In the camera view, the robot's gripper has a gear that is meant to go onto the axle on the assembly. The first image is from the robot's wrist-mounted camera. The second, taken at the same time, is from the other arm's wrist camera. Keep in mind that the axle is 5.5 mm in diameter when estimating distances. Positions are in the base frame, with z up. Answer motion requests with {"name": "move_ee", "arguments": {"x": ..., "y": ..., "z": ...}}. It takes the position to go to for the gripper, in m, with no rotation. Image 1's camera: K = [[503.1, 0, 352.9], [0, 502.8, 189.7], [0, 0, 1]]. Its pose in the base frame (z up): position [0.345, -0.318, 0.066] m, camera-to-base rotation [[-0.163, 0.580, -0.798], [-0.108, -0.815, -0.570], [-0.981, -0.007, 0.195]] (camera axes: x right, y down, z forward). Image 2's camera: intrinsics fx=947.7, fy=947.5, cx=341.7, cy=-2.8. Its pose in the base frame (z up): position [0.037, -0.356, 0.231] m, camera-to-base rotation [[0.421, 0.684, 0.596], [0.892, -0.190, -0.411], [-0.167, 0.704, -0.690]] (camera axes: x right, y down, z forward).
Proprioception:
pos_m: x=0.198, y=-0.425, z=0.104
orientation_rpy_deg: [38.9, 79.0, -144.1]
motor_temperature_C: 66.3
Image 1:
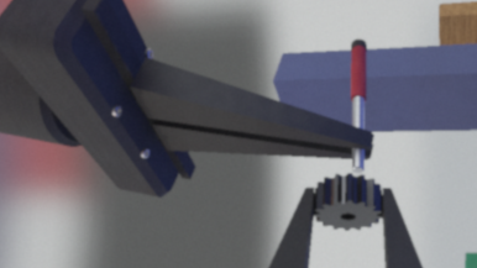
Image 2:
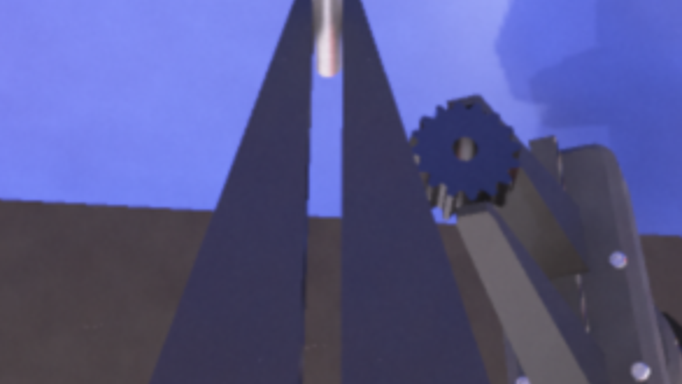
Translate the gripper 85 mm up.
{"name": "move_ee", "arguments": {"x": 0.198, "y": -0.425, "z": 0.189}}
